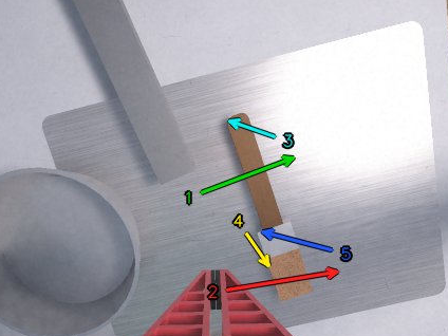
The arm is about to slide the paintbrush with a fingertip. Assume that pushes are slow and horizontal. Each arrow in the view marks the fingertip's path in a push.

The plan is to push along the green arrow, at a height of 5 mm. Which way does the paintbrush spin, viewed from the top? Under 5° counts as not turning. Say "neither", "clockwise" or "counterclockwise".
clockwise
